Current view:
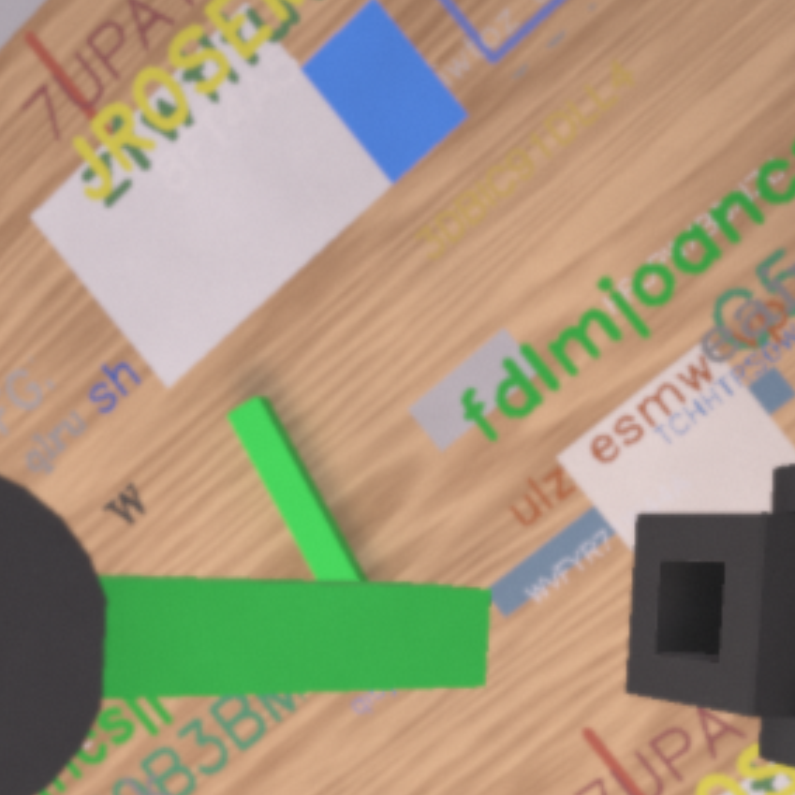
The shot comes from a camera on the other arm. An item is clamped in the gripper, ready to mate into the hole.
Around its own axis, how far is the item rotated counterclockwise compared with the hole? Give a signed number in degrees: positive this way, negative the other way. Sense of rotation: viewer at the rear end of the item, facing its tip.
-1
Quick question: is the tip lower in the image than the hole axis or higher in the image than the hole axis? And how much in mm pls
lower, 2.8 mm
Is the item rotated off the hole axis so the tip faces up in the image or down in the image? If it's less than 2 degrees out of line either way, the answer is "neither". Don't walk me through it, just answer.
neither
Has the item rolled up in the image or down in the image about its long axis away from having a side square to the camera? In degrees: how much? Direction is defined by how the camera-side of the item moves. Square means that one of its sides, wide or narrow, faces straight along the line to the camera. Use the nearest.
down, 6 degrees
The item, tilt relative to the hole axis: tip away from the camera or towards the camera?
away
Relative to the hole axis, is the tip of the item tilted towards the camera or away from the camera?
away
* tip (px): x=461, y=633
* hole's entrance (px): x=688, y=609
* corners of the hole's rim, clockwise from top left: x=659, y=559, x=724, y=562, x=717, y=661, x=654, y=653
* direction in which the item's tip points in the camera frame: [0.82, 0.00, 0.57]
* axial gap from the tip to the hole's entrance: 24.5 mm
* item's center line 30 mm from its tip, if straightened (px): x=122, y=625
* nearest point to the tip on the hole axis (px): x=462, y=601
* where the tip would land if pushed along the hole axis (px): x=687, y=638
